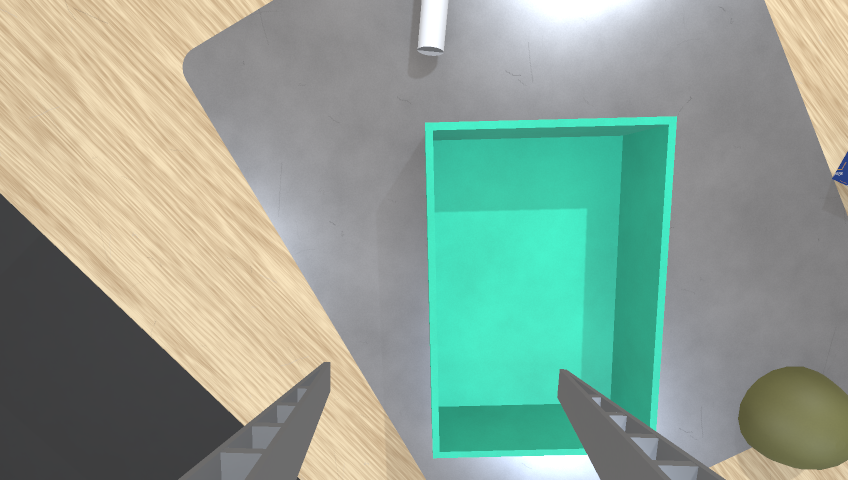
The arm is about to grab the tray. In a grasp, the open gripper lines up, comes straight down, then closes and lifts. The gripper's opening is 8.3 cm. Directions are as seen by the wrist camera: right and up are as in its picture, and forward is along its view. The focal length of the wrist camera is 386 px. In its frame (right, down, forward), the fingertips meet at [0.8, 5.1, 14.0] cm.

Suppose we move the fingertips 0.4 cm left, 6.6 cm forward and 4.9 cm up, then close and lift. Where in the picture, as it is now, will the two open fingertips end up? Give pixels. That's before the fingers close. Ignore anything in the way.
[353, 241] and [508, 246]

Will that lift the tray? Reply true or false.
false
